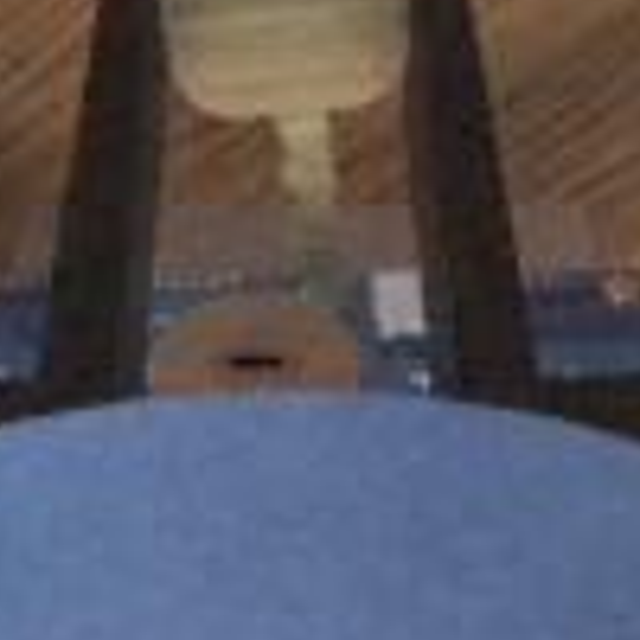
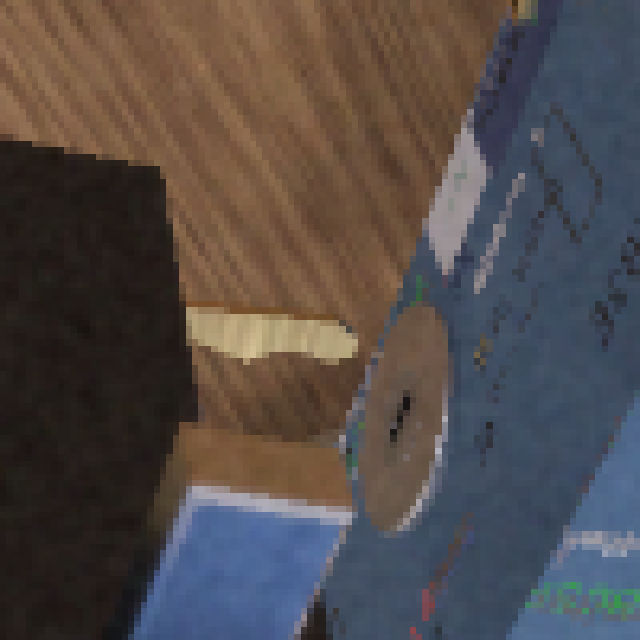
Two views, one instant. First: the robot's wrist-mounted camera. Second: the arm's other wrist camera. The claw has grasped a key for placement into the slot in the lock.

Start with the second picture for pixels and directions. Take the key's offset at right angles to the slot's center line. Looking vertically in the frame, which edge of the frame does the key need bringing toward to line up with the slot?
The bottom edge
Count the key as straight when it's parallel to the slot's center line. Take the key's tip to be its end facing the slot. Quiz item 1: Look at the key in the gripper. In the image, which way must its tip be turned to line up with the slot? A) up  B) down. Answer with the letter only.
B
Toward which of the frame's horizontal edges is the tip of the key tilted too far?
Toward the top edge
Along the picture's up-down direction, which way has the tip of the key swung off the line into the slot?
Upward
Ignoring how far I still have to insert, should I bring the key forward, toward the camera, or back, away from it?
I should bring it back.
